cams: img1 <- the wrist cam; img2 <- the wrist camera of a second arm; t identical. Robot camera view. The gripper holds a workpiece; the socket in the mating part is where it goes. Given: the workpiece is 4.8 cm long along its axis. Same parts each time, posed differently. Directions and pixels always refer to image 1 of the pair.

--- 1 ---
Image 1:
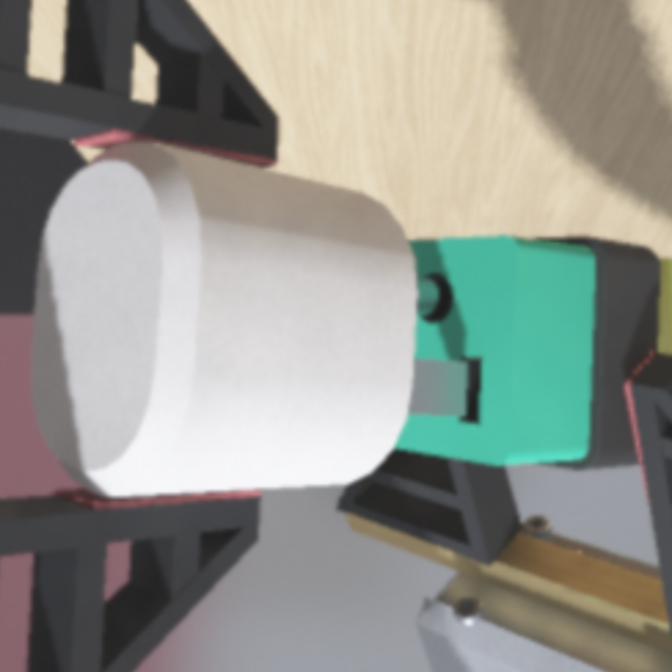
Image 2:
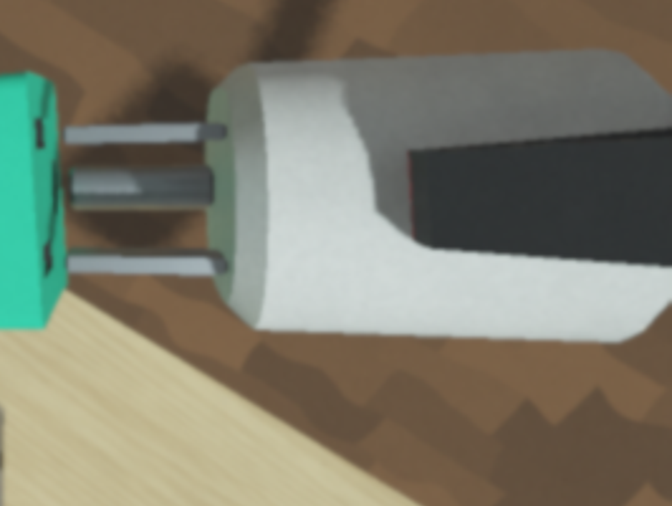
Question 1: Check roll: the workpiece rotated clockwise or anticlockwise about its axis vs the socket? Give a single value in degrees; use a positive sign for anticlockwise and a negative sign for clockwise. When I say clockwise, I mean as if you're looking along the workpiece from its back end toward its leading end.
1
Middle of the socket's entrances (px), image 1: [431, 344]

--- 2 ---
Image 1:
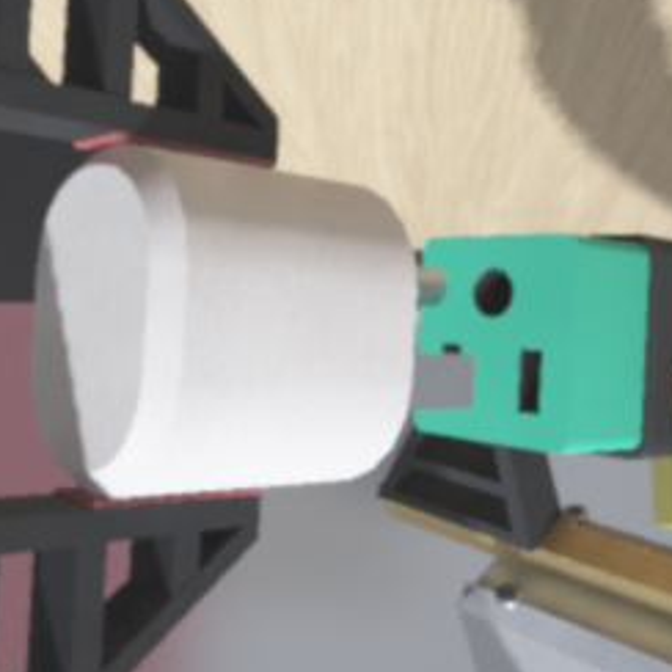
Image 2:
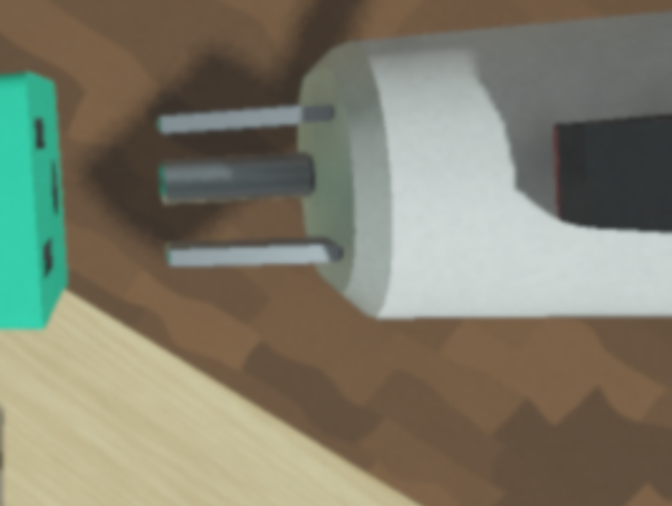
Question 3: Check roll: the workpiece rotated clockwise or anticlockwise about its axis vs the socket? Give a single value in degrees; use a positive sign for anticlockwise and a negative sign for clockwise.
0
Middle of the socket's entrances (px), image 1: [490, 337]

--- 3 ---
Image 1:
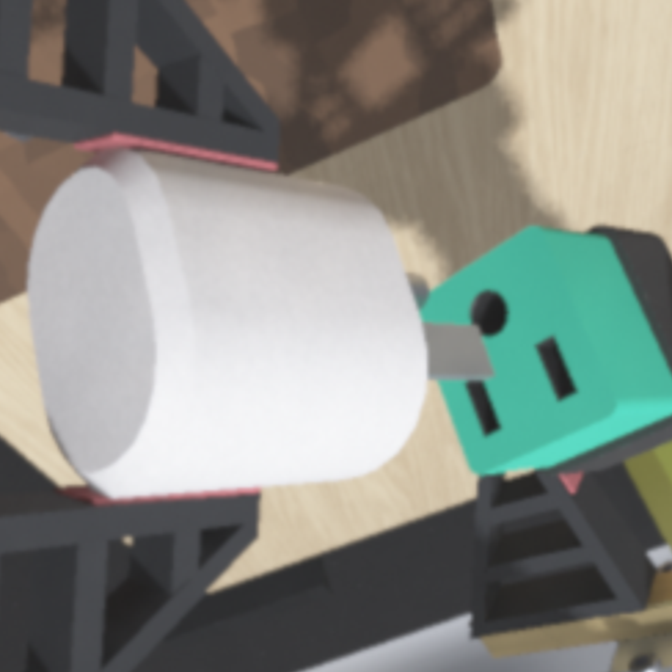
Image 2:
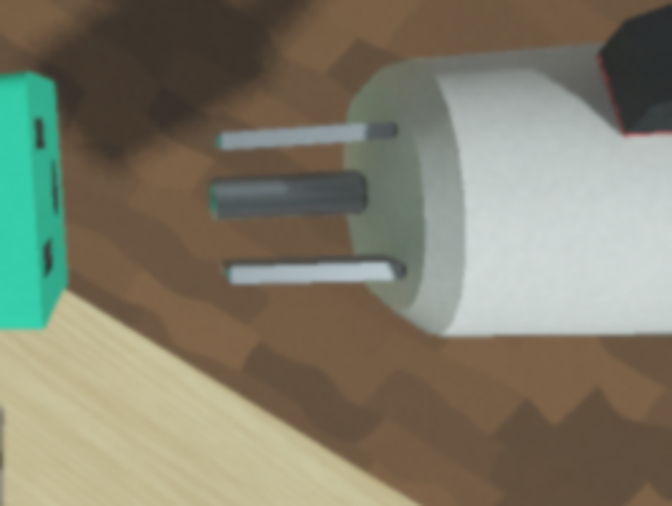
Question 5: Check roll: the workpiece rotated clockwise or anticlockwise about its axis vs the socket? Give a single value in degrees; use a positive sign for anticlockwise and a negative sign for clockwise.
-1
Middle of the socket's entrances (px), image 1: [504, 352]

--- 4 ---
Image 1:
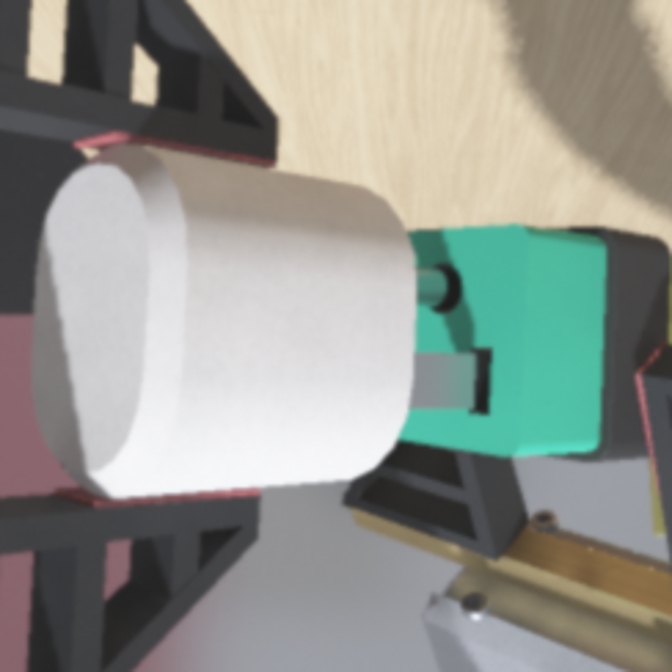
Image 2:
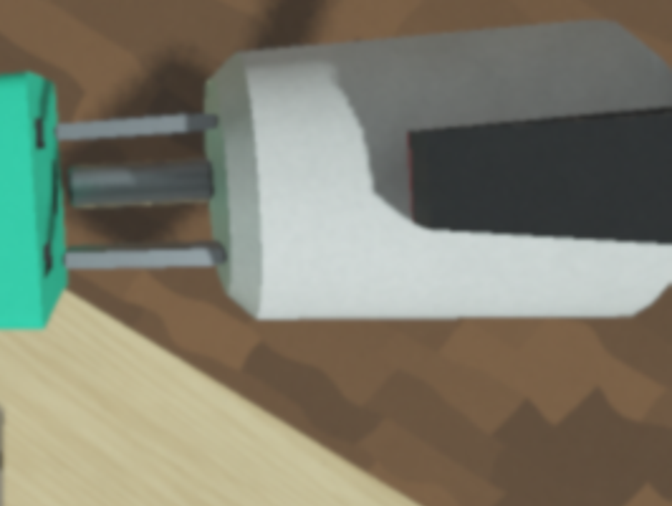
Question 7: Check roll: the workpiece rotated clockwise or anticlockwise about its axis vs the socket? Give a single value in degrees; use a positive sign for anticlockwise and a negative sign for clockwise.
0
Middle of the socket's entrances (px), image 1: [440, 335]
